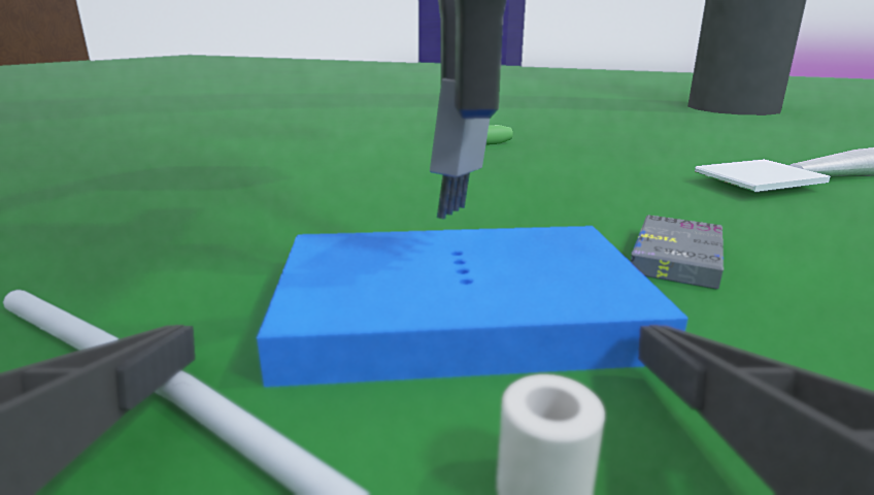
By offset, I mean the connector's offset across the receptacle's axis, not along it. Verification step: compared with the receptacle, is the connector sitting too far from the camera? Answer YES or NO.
YES
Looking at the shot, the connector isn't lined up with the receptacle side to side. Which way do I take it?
Right
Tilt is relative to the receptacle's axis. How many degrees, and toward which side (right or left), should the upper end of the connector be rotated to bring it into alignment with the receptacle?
7° to the left
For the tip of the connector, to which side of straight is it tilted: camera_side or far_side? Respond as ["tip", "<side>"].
["tip", "camera_side"]
